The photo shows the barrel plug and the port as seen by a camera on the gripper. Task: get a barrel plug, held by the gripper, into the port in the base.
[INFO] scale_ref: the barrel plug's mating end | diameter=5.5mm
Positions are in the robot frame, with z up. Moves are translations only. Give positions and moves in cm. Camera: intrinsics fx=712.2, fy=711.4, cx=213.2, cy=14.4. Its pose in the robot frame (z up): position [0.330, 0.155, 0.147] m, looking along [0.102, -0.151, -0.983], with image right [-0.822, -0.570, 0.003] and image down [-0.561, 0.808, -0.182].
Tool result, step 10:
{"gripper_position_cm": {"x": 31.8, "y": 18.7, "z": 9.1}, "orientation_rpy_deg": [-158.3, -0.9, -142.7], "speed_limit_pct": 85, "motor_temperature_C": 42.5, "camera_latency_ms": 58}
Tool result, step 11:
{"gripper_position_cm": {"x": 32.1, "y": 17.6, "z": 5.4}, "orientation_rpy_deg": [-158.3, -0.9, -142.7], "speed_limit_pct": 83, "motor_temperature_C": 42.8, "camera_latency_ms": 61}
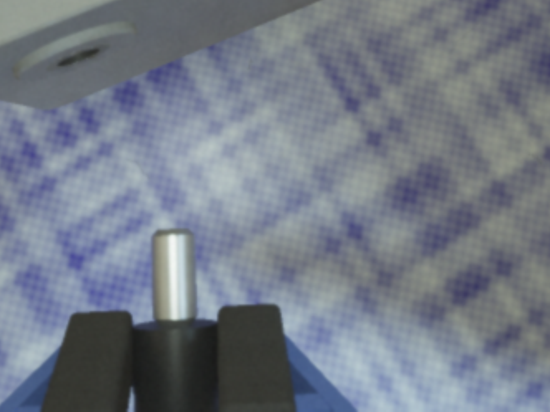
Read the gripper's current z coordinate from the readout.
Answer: 5.4 cm
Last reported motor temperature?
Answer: 42.8 C
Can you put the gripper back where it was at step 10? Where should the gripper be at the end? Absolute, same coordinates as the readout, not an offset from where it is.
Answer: {"x": 31.8, "y": 18.7, "z": 9.1}
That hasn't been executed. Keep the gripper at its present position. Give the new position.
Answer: {"x": 32.1, "y": 17.6, "z": 5.4}
